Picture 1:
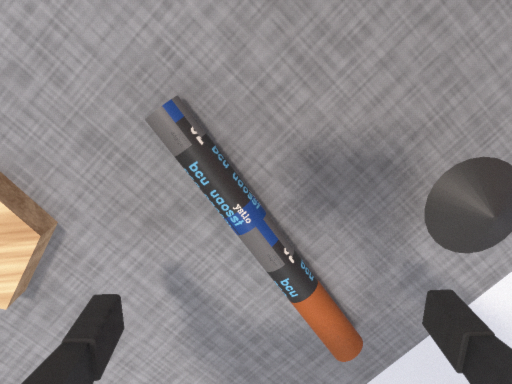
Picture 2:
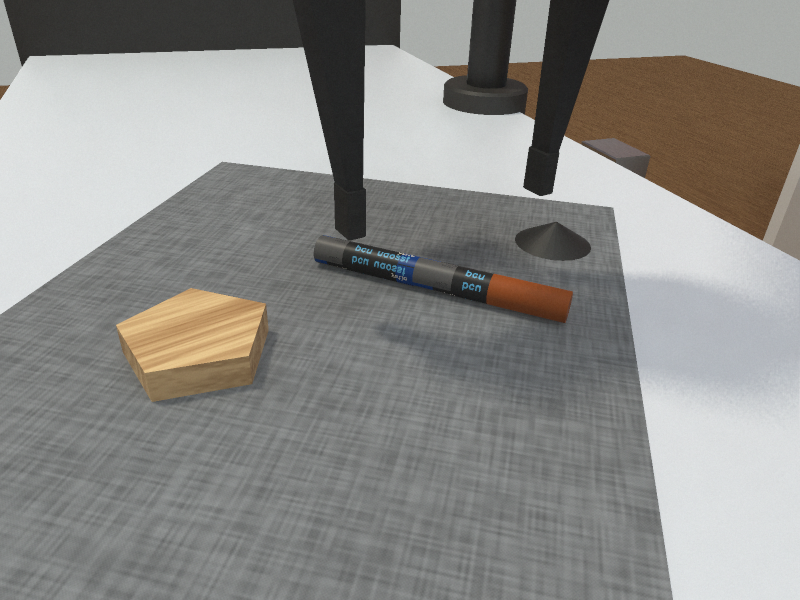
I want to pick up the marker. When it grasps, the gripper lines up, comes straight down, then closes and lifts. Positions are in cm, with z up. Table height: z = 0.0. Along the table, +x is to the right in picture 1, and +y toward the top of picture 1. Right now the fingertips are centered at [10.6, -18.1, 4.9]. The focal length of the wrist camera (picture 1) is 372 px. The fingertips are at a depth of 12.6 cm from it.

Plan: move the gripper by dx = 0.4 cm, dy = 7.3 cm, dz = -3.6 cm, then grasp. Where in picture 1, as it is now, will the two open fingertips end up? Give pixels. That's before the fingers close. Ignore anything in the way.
[144, 81] and [417, 82]

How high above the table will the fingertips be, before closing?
1.3 cm

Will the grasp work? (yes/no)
no

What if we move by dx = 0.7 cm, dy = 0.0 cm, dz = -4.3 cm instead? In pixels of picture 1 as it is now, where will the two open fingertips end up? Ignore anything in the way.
[169, 253] and [396, 251]

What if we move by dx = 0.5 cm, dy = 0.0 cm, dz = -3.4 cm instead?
[160, 262] and [399, 260]
